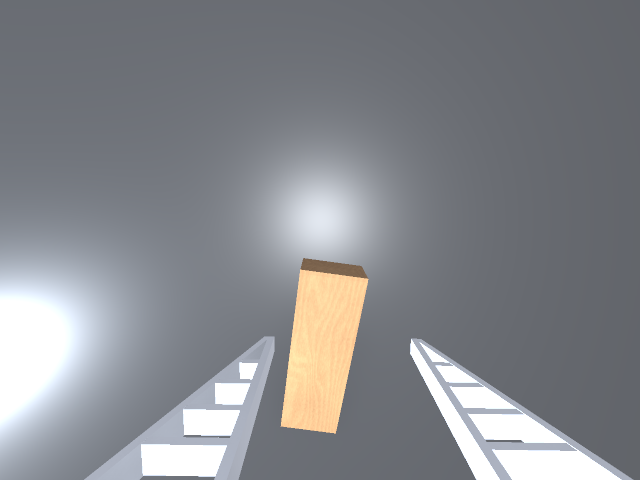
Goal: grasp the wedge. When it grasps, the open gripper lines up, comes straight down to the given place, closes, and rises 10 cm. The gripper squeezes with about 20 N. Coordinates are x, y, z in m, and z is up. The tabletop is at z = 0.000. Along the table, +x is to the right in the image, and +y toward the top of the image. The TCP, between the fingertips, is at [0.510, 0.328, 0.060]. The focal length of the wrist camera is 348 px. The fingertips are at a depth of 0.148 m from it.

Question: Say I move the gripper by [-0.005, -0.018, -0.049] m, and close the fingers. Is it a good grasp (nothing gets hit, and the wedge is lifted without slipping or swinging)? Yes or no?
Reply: Yes

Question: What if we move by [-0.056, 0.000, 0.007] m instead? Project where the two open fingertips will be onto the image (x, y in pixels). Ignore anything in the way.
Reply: [133, 350] and [276, 353]

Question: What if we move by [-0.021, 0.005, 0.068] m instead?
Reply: [145, 450] and [396, 454]

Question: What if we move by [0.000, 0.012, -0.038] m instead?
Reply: [283, 291] and [393, 292]

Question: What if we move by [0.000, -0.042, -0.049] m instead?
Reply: [286, 375] and [386, 377]
